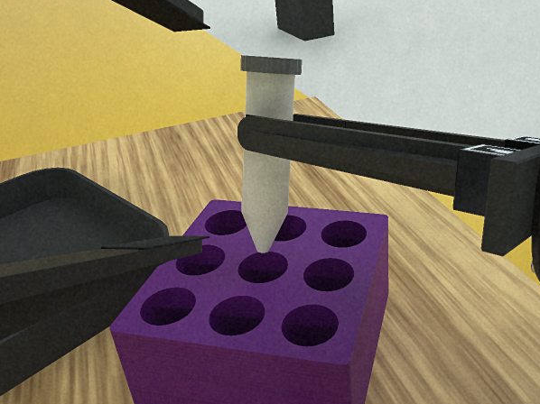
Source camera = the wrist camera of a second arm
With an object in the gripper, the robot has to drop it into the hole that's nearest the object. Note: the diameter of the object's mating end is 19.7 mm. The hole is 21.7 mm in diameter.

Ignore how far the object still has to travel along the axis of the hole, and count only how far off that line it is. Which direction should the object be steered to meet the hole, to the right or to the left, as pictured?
It should be steered to the left.
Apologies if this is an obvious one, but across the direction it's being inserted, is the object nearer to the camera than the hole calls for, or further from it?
further
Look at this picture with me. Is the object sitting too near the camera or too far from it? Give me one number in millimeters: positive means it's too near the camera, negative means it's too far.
-1.6 mm
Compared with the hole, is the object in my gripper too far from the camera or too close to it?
It's too far from the camera.
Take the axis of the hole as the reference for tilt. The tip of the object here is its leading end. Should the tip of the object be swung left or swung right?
It should be swung right.
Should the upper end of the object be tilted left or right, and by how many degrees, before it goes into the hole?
Left, 10 degrees
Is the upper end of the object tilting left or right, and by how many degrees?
Right, 10 degrees
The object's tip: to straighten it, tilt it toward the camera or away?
Away, by 16°.
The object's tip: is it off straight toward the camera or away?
Toward, by 16°.
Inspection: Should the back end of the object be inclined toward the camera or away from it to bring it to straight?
The back end should be inclined 16° toward the camera.
